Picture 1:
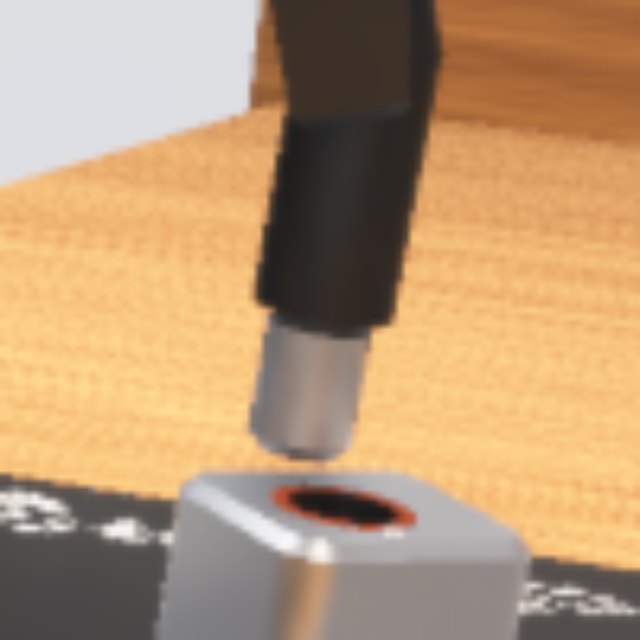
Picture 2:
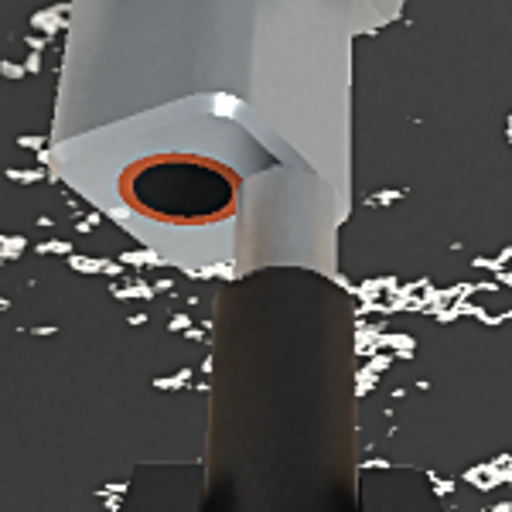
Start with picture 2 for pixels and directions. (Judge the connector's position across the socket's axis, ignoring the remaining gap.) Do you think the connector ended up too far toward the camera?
Yes
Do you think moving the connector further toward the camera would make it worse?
Yes
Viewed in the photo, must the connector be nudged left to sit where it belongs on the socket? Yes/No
Yes
